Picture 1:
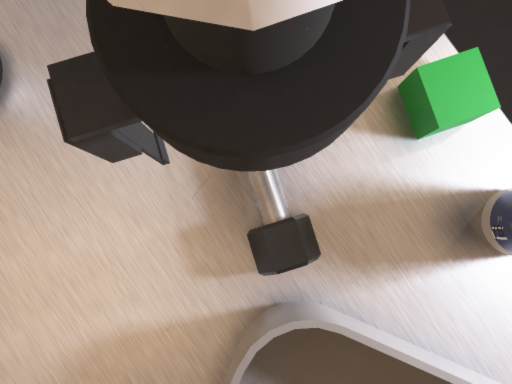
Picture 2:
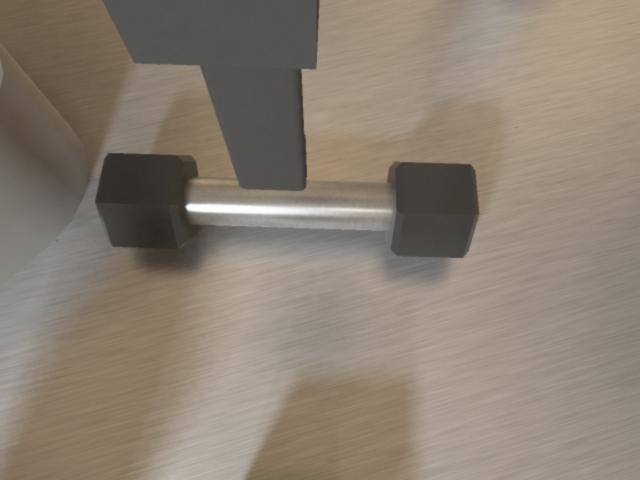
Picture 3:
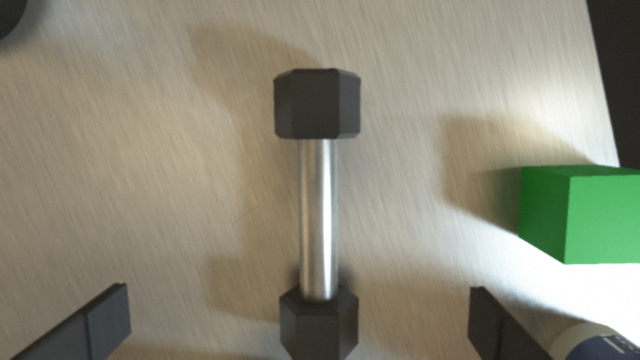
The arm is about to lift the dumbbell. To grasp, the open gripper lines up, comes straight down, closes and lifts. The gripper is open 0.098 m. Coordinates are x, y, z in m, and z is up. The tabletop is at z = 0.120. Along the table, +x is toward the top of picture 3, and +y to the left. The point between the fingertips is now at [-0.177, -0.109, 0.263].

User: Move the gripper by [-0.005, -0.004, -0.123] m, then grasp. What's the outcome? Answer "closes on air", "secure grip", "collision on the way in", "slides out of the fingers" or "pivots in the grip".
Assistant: secure grip
